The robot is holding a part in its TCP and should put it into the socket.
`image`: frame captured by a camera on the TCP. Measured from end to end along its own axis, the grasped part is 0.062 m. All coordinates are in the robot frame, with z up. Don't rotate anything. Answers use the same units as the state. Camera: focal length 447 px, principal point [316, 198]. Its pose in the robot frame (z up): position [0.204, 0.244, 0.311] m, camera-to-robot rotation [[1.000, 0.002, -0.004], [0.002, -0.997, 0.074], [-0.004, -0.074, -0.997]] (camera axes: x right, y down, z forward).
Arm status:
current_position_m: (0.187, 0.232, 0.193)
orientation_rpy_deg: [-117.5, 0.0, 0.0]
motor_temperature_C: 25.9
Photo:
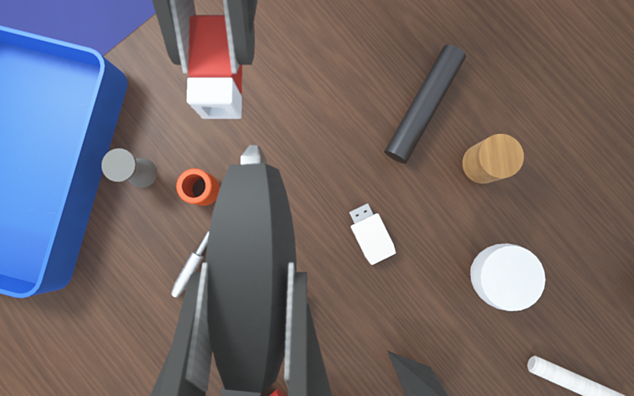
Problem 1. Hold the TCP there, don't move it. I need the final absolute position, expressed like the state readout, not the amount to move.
(0.187, 0.232, 0.193)
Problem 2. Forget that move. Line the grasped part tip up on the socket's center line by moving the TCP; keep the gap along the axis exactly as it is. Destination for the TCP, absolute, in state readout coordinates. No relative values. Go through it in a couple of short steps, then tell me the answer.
Now at (0.187, 0.232, 0.193)
Move by (-0.011, 0.000, 0.001)
x: 0.187 - 0.011 = 0.176
y: 0.232 + 0.000 = 0.232
z: 0.193 + 0.001 = 0.194
=> (0.176, 0.232, 0.194)
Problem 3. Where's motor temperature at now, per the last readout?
25.9 C
